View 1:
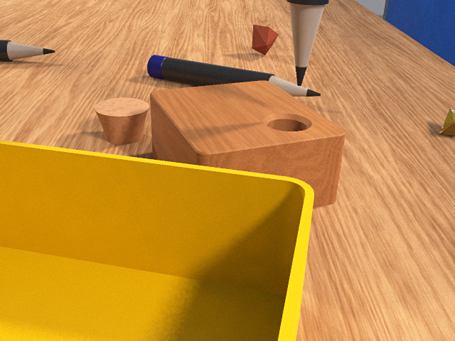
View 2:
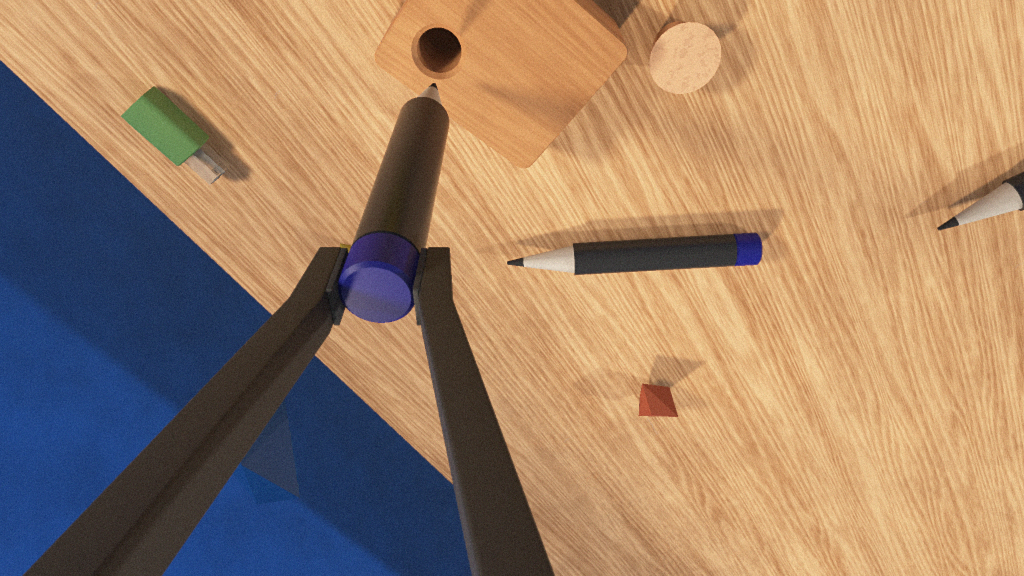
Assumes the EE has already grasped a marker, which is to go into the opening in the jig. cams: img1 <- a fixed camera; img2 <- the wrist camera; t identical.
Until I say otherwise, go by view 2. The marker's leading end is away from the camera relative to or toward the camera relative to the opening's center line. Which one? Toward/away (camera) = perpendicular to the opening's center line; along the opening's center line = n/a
Away

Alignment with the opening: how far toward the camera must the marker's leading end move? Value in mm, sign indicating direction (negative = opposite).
7.5

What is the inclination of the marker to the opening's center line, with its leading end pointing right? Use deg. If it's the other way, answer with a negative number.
0

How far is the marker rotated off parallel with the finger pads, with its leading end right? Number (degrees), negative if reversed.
0
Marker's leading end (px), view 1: (299, 85)
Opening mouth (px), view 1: (287, 122)
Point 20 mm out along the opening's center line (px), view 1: (291, 77)
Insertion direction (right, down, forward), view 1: [-0.03, 0.89, 0.46]
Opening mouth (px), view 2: (438, 52)
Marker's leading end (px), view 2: (434, 84)
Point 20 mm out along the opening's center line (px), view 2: (433, 69)
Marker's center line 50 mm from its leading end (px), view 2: (418, 140)
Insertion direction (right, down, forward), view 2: [0.00, -0.60, 0.80]
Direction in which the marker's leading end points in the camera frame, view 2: [0.00, -0.60, 0.80]
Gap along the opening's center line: 14.6 mm
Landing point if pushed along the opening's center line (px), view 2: (437, 71)
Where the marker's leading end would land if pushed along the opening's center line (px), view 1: (296, 117)
